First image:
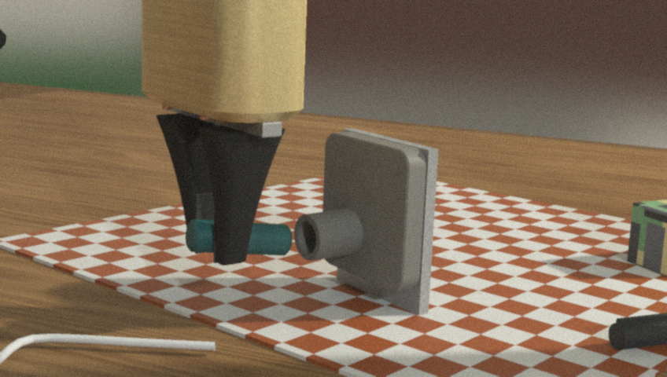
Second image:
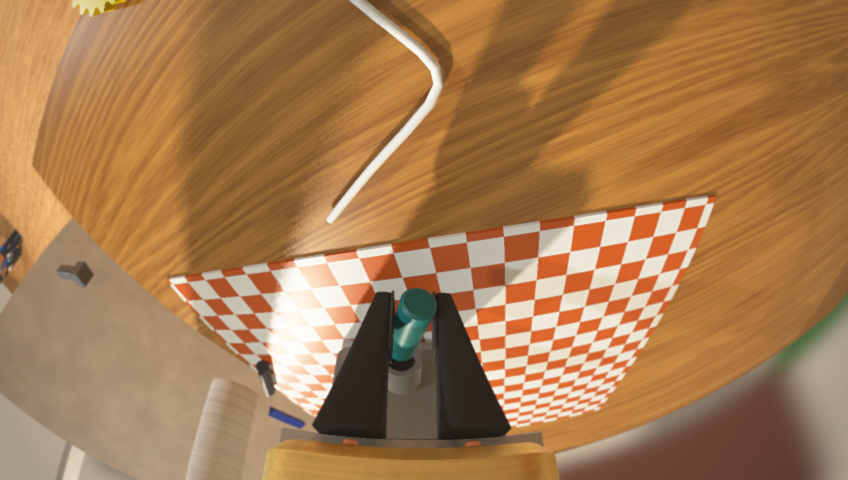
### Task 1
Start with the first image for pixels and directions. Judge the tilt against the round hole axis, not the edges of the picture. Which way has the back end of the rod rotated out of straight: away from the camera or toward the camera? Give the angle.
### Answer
Away from the camera, 7°
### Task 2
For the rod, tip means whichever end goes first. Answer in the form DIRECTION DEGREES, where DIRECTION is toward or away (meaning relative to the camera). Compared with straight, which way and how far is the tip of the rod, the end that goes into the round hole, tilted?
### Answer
toward 7
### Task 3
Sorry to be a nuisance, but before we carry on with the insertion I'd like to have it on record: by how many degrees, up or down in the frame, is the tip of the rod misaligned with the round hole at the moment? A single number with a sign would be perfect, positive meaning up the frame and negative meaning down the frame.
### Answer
-10°
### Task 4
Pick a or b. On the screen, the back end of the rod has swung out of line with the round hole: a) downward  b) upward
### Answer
b
